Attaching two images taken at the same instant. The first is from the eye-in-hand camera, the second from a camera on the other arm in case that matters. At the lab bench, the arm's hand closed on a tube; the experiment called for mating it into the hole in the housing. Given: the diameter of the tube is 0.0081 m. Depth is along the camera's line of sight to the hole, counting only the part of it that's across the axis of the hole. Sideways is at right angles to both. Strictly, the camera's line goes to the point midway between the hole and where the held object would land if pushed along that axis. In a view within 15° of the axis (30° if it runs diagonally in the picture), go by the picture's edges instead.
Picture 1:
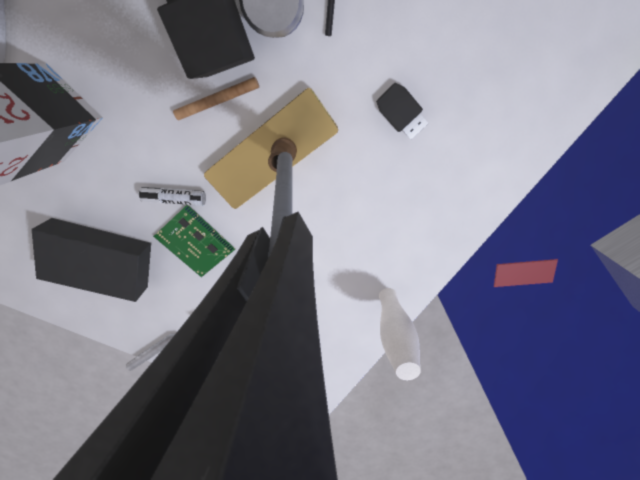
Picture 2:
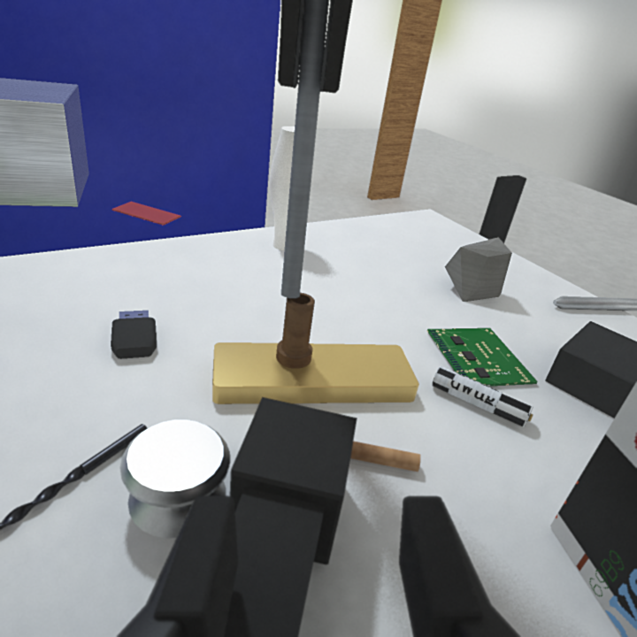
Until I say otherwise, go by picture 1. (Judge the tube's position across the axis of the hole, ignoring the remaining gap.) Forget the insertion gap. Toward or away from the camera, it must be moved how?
Away from the camera
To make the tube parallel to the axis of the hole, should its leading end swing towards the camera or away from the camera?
away
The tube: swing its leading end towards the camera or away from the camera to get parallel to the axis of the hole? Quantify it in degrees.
4.2° away
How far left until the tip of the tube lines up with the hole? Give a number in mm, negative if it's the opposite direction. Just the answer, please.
3
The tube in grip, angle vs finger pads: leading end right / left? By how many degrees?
1.0° left
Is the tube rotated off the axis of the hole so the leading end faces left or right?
left
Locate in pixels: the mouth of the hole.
(278, 162)
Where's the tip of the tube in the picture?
(285, 159)
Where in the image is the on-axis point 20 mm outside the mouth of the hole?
(273, 172)
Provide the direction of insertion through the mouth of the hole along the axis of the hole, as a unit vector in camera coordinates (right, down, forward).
[0.02, -0.45, 0.89]
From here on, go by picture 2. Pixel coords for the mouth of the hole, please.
(300, 299)
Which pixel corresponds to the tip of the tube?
(290, 294)
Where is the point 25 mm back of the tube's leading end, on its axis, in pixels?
(295, 237)
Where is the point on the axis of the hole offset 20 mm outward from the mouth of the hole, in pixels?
(306, 256)
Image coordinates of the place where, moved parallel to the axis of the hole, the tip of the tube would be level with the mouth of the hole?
(289, 298)
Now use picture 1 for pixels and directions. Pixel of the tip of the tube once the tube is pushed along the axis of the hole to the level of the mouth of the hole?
(285, 158)
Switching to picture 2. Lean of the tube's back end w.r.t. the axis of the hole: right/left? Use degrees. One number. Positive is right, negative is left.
-0.9
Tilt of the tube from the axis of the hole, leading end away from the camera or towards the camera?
towards
